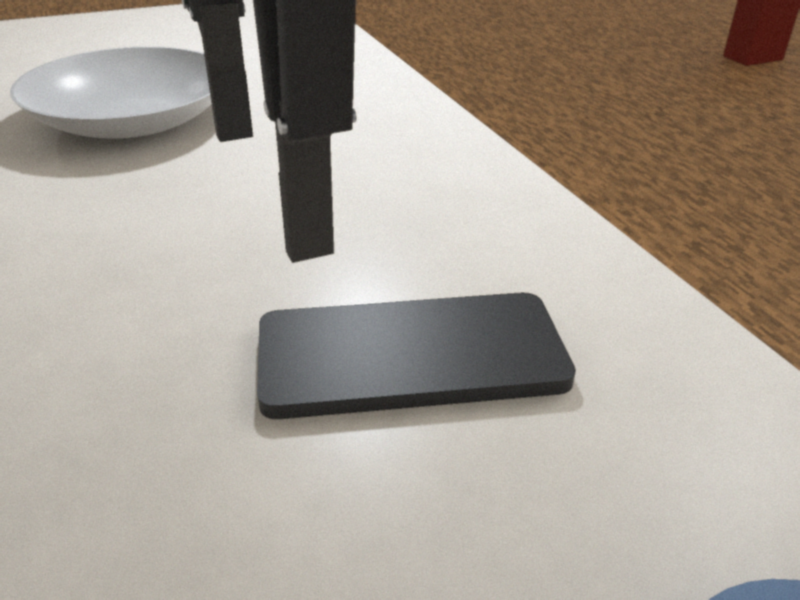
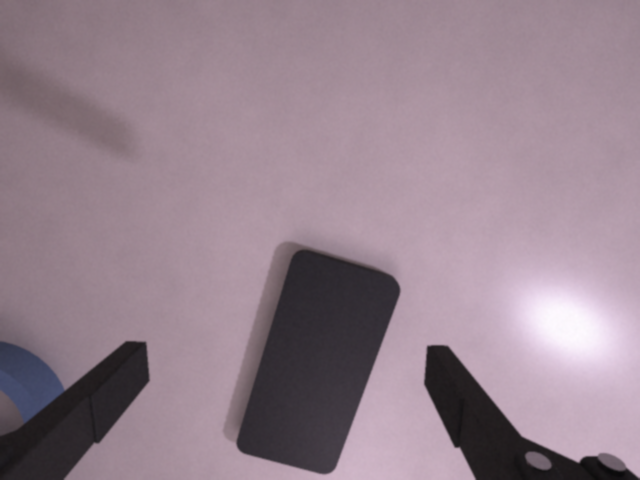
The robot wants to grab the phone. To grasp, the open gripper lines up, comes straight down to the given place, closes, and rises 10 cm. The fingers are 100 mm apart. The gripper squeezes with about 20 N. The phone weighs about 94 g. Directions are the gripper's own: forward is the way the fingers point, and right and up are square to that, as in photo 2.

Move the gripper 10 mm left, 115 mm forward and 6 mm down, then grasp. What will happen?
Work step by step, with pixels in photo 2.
Open fingertips: (213, 280) and (360, 282)
Their height above the table: 5 mm
Way in: a finger hits the phone at (362, 295).
Answer: A finger hits the phone on the way in.

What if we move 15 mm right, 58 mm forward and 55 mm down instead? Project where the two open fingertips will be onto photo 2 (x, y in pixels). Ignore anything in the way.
(234, 396) and (415, 398)

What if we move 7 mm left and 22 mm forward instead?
(157, 333) and (394, 336)

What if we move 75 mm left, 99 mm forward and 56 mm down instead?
(113, 358) and (263, 360)

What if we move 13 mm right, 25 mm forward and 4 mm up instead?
(205, 323) and (439, 326)

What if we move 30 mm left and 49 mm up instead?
(45, 224) and (344, 229)

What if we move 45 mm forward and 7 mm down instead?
(193, 324) and (397, 327)

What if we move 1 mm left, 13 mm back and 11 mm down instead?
(129, 411) and (430, 415)

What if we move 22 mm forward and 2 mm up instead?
(172, 330) and (410, 333)
